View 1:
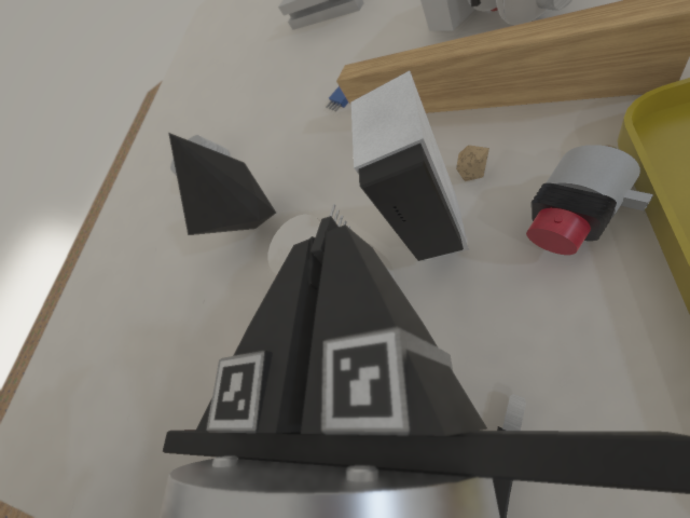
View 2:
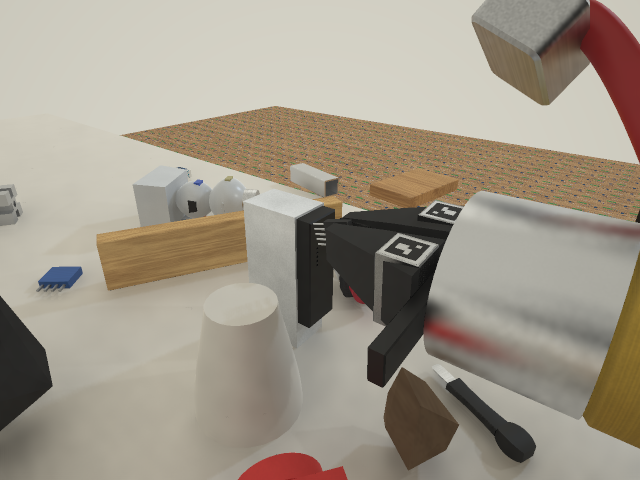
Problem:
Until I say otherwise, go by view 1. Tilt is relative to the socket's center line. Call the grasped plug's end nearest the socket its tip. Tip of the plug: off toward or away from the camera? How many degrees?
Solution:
Away, 14°

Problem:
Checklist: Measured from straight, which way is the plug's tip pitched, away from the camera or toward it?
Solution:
The tip is pitched 14° away from the camera.

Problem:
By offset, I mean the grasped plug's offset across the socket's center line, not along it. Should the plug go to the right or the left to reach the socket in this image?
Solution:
The right

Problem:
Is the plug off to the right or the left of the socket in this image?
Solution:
The left

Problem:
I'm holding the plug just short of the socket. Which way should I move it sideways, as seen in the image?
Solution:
Right.

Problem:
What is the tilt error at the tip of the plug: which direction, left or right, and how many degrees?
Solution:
Right, 10°

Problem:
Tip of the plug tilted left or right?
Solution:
Right

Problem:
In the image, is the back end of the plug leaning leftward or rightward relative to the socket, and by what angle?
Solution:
Leftward, 10°

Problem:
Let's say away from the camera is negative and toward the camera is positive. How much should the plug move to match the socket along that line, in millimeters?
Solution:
-15 mm

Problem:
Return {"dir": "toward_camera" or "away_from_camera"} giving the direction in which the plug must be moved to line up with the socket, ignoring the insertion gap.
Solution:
{"dir": "away_from_camera"}

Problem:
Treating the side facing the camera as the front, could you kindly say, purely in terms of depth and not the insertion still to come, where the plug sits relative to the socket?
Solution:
In front of it
